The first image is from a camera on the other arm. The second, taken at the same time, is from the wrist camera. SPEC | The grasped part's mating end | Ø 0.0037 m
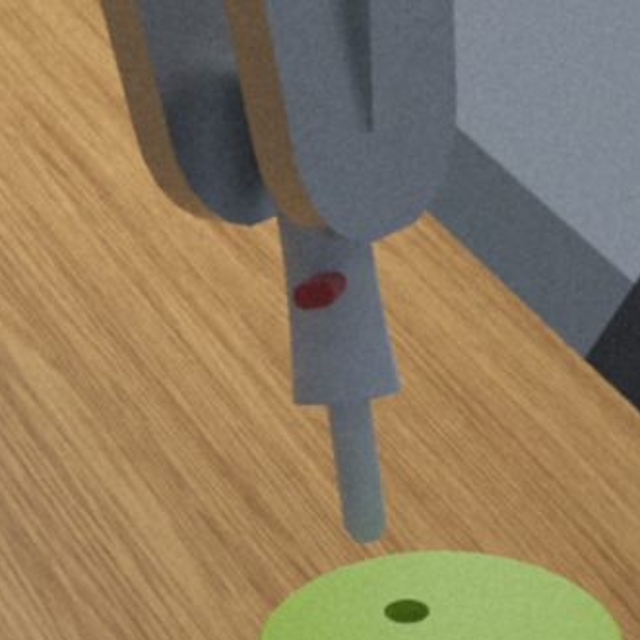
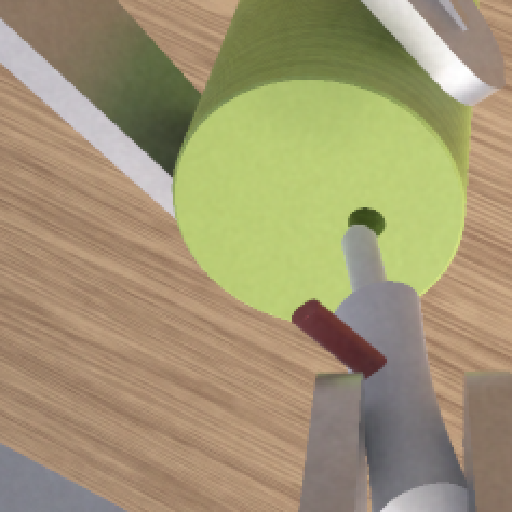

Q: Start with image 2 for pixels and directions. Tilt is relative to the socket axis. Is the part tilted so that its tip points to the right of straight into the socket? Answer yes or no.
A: no
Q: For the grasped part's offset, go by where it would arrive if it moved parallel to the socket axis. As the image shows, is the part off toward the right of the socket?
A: No
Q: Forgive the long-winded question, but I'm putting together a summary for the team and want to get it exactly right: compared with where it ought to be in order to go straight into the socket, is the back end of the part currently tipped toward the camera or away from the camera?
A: Away
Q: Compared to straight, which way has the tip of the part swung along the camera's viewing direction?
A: Toward the camera
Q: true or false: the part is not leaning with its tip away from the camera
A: true
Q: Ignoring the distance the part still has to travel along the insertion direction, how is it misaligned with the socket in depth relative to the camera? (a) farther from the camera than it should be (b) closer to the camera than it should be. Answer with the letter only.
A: b
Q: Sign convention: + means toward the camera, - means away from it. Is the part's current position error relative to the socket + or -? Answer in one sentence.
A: The error is +.
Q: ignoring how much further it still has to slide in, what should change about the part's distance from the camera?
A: make it farther
